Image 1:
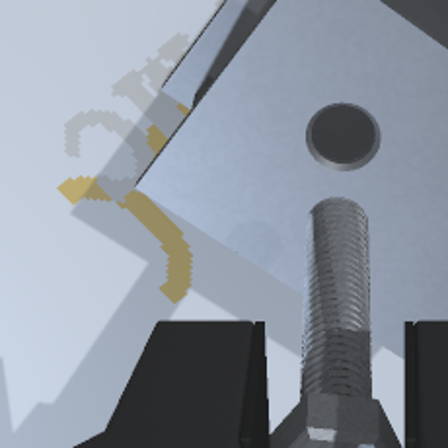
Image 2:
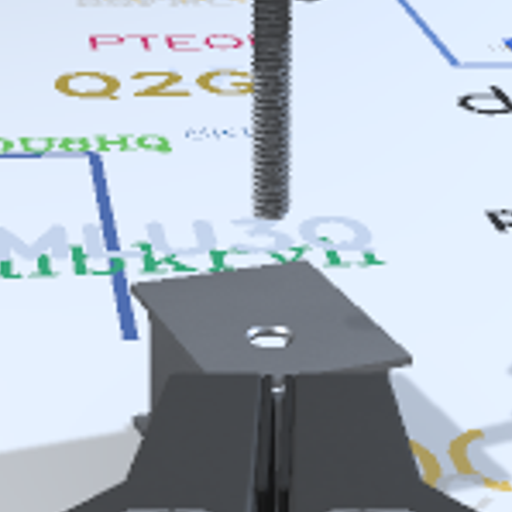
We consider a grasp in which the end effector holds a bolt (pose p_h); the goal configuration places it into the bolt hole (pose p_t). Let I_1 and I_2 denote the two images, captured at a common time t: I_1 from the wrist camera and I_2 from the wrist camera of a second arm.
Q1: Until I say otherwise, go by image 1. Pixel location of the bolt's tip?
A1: (337, 223)

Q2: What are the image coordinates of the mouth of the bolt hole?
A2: (343, 137)

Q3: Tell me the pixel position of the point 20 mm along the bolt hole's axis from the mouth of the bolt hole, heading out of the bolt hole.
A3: (338, 228)

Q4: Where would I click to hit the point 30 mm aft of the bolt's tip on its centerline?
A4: (336, 400)

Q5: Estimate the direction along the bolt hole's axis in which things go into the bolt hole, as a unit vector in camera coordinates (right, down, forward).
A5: [0.00, -0.54, 0.84]

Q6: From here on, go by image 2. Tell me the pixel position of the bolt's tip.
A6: (270, 214)

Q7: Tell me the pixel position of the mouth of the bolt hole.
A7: (270, 336)

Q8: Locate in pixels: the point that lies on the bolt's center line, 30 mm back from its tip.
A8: (271, 20)

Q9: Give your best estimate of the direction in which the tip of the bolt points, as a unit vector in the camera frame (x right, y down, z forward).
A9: [-0.02, 0.89, 0.46]

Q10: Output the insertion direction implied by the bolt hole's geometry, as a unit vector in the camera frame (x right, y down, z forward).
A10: [-0.04, 0.88, 0.47]

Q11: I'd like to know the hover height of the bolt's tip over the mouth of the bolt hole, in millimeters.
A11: 21.3 mm

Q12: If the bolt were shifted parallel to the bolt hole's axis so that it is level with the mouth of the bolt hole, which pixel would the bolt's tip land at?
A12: (267, 339)

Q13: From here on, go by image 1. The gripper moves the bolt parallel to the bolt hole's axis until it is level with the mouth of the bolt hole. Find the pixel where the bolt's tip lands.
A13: (342, 126)

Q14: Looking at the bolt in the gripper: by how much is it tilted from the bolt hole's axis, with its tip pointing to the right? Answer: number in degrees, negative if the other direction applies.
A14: -1

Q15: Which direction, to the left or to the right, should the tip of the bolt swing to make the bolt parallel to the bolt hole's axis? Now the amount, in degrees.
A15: right, 1°

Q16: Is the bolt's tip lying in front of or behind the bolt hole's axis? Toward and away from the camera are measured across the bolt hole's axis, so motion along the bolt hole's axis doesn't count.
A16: in front

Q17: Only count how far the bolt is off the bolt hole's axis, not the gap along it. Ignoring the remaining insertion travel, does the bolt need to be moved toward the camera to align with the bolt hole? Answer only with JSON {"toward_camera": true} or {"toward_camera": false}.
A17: {"toward_camera": false}
